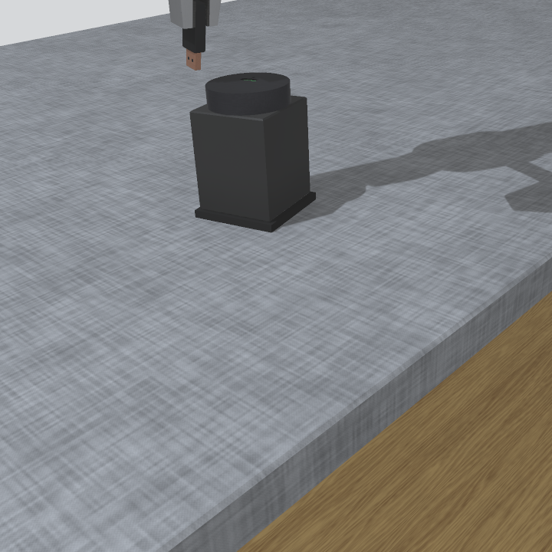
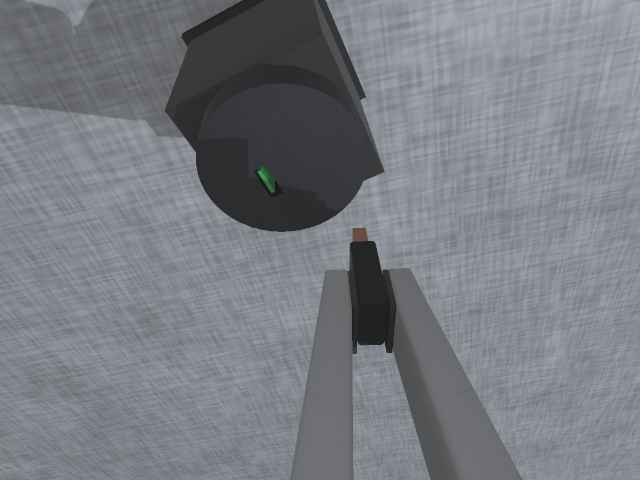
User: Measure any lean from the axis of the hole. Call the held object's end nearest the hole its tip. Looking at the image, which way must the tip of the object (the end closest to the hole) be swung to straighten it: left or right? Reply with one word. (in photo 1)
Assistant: right
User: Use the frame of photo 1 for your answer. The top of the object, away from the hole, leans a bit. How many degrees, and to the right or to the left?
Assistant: 7° to the right
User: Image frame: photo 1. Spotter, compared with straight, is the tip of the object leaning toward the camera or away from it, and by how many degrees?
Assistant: Away from the camera, 5°
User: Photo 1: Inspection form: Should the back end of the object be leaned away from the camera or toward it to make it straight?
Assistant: The back end should be leaned 5° away from the camera.
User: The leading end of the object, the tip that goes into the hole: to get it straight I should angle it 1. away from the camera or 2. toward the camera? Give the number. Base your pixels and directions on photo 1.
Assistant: 2
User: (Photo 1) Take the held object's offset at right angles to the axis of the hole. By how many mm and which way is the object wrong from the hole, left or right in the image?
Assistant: 36.0 mm left
